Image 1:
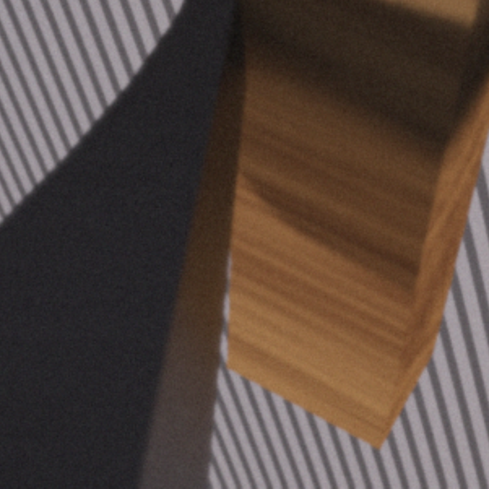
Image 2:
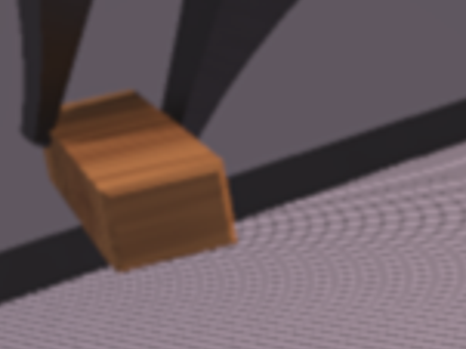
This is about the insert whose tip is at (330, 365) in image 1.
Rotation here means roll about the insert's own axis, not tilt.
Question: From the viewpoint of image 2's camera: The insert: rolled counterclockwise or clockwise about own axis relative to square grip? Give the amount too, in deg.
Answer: Counterclockwise, 26.5°

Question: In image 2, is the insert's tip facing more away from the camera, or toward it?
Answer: Toward
